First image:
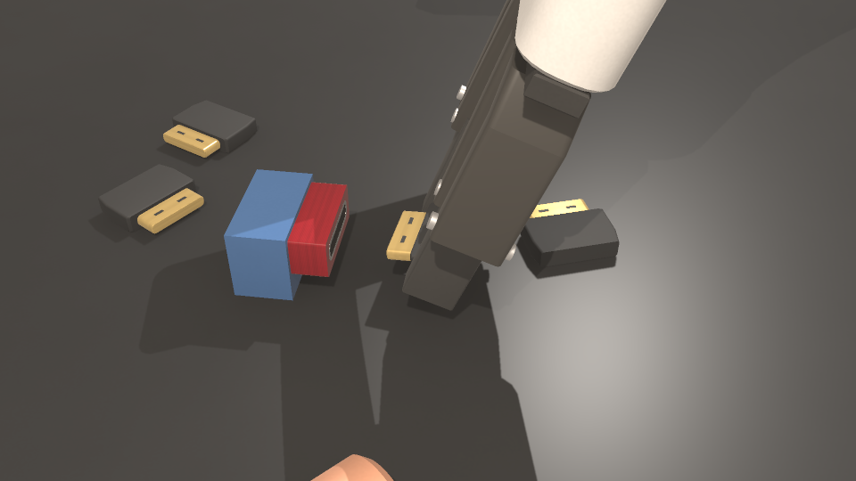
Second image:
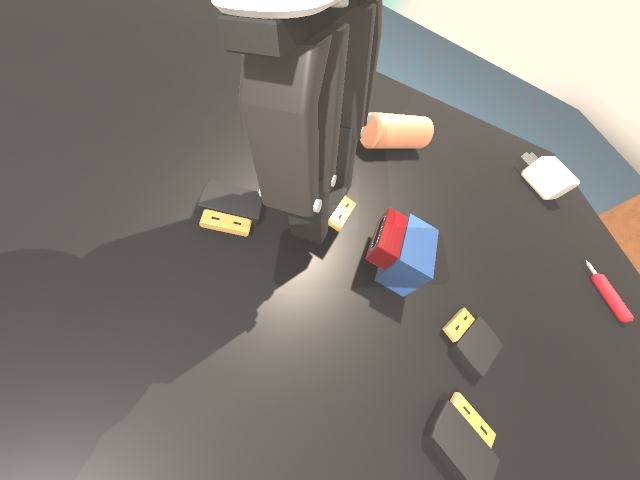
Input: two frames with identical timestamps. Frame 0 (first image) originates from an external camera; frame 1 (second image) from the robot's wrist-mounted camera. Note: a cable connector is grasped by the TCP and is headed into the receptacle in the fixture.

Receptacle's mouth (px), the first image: [338, 229]
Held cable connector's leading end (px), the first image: [395, 234]
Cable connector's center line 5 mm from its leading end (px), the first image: [411, 235]
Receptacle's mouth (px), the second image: [377, 232]
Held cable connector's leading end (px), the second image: [347, 217]
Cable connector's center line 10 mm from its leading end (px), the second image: [332, 205]
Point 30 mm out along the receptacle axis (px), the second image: [328, 203]
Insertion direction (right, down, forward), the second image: [0.87, 0.49, 0.05]
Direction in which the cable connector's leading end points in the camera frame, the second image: [0.81, 0.59, 0.06]
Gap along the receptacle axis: 17.7 mm
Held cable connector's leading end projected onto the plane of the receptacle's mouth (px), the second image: [376, 234]
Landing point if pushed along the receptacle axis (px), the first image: [338, 229]
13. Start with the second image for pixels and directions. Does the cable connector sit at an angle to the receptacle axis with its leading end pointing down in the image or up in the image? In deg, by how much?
7° down
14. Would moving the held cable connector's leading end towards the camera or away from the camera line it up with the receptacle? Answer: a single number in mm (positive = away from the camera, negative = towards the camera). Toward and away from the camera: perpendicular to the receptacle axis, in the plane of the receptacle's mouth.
+0.3
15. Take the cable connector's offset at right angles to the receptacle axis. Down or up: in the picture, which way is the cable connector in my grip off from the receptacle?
down
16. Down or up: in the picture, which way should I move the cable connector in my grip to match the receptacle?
up
